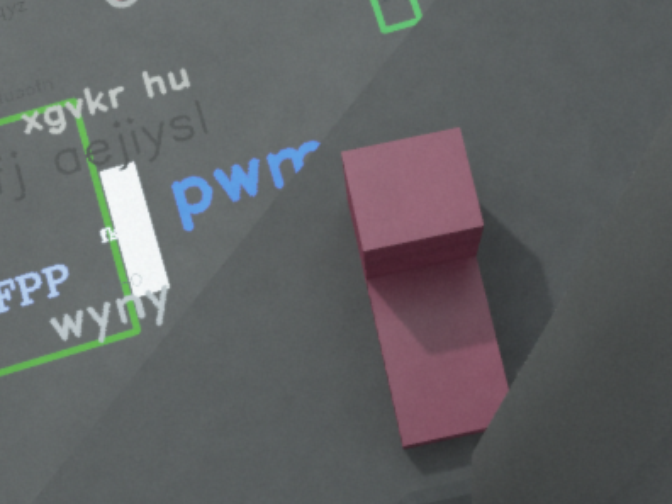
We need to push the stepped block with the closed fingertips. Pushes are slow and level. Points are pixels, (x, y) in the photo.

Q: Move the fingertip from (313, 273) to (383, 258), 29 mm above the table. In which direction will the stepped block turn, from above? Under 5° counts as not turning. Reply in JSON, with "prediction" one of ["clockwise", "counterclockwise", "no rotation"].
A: {"prediction": "no rotation"}
